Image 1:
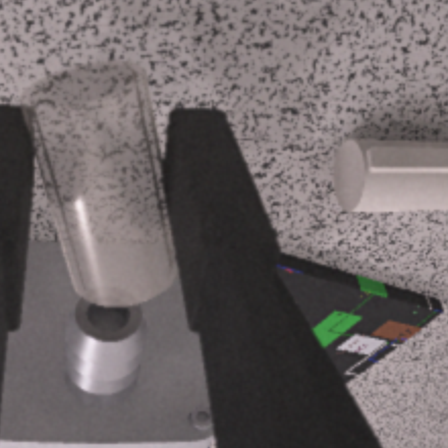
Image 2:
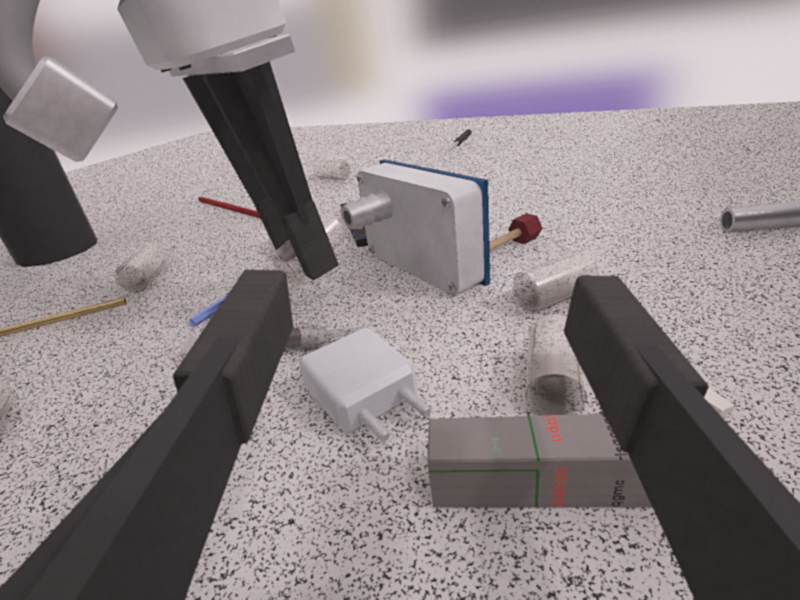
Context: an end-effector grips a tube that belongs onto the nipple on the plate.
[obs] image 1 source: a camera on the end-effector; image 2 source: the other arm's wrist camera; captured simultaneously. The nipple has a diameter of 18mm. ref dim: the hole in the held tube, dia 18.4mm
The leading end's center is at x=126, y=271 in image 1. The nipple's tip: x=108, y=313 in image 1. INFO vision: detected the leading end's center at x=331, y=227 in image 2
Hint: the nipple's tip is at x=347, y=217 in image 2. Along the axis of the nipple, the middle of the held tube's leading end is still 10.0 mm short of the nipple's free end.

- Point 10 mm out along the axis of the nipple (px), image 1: x=111, y=285
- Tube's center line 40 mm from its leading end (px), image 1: x=82, y=84
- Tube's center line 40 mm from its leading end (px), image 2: x=285, y=269
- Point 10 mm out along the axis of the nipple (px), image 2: x=332, y=222
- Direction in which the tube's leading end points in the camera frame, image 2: [0.56, -0.67, 0.49]
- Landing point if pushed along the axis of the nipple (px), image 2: x=345, y=222
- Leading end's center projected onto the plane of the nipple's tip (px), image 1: x=122, y=299
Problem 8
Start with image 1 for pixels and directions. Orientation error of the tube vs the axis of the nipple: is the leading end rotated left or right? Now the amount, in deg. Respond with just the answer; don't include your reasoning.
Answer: Right, 16°
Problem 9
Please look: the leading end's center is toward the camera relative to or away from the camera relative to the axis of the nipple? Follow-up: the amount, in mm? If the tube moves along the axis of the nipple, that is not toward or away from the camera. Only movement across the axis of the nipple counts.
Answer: Away, 3.9 mm
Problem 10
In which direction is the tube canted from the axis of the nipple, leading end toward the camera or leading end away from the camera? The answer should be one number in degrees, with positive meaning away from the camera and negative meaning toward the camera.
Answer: -13
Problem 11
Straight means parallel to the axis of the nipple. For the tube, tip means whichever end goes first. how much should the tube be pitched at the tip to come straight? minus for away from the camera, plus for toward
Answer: -13°
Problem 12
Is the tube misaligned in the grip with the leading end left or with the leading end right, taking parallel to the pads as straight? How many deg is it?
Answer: Right, 14°
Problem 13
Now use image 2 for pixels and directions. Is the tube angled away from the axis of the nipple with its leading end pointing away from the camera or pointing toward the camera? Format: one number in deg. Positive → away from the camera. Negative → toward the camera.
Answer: 8
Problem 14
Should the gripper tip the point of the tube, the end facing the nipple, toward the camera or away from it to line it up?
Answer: Toward the camera
